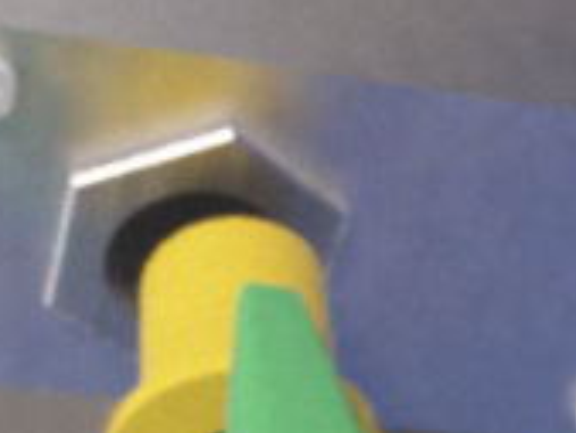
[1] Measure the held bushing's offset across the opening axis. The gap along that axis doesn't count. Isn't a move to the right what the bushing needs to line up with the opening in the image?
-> No
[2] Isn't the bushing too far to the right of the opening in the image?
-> Yes
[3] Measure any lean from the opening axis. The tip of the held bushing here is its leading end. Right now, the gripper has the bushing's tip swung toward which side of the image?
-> Right
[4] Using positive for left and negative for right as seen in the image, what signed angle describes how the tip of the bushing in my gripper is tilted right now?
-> -3°
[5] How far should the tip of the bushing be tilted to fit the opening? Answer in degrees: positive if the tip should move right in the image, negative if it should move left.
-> -3°
